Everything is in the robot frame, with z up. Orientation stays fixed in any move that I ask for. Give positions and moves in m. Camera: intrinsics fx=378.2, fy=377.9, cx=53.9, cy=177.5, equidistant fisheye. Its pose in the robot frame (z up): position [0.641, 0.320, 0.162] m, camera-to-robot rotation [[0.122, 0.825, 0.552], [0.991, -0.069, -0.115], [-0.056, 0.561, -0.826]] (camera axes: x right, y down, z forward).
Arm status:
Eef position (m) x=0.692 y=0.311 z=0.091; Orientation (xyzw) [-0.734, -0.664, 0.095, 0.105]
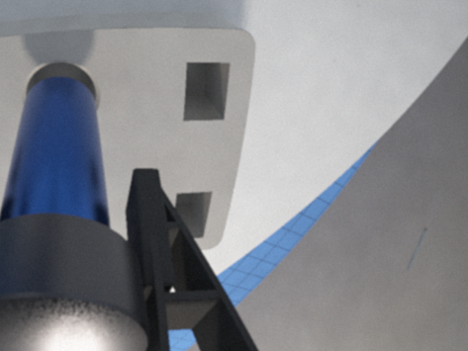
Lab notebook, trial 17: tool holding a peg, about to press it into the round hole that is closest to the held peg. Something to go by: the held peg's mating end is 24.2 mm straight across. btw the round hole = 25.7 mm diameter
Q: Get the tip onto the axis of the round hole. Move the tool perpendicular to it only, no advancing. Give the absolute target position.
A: x=0.692 y=0.311 z=0.091

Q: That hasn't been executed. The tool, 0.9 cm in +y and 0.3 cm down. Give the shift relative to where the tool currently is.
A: x=0.000 y=0.009 z=-0.003
